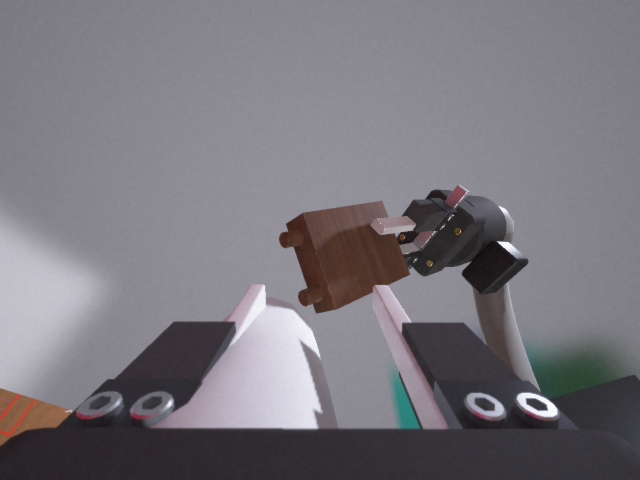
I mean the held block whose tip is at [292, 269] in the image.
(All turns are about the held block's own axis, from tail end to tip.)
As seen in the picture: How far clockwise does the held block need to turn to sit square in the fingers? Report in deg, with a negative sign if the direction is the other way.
-30
